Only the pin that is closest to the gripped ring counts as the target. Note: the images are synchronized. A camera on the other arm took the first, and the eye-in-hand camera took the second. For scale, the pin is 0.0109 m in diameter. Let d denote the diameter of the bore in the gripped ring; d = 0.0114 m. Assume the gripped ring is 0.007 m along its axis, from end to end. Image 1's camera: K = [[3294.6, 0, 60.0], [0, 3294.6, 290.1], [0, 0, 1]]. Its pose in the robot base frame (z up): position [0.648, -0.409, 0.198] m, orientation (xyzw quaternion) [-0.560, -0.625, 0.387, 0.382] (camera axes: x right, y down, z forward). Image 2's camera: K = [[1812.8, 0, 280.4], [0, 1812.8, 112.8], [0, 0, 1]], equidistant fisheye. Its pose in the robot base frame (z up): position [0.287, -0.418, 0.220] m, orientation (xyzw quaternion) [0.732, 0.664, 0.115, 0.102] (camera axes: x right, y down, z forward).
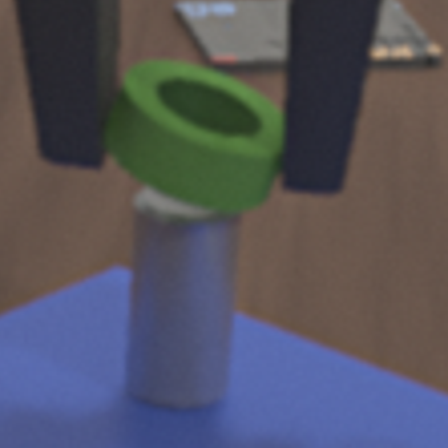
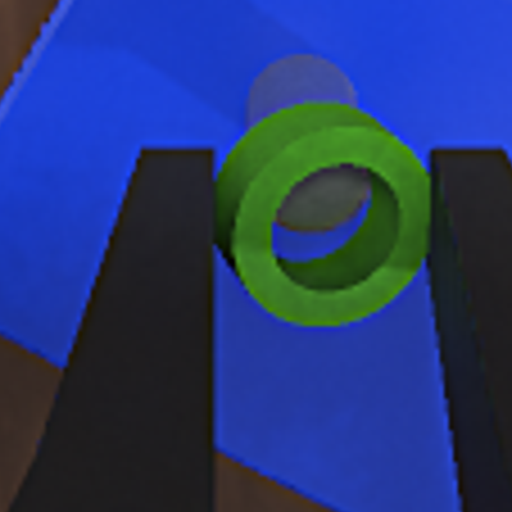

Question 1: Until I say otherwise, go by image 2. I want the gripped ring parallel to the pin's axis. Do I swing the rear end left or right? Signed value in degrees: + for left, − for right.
17

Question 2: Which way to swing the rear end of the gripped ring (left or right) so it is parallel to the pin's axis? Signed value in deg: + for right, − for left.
-17

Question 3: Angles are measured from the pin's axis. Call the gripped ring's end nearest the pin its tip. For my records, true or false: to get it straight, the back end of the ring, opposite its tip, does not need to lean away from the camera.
True

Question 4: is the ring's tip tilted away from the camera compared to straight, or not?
no

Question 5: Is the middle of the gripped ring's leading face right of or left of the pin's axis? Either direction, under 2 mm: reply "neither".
neither

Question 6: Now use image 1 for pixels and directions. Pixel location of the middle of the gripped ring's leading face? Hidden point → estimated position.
x=185, y=165

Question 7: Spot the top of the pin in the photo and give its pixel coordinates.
x=188, y=197

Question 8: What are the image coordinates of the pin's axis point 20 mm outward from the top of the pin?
x=201, y=9

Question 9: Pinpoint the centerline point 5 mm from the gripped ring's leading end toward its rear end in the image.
x=203, y=122

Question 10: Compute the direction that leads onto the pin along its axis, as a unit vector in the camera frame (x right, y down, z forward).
[-0.04, 0.91, 0.41]

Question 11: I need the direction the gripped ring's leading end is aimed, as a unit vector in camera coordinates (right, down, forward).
[-0.33, 0.83, 0.46]

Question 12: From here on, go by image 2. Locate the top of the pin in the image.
x=312, y=179

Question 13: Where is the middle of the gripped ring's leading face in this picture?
x=308, y=199

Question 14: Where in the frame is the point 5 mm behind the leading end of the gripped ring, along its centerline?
x=329, y=220

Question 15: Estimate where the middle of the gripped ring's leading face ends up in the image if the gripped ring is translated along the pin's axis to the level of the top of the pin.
x=306, y=184

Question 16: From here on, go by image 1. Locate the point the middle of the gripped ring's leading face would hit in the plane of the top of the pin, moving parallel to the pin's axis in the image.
x=183, y=198

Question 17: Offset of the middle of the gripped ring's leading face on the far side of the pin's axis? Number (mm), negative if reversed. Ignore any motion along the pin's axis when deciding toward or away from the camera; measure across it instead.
-0.5

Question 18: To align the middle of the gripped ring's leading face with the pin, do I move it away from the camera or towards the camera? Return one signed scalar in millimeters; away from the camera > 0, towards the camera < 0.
0.5
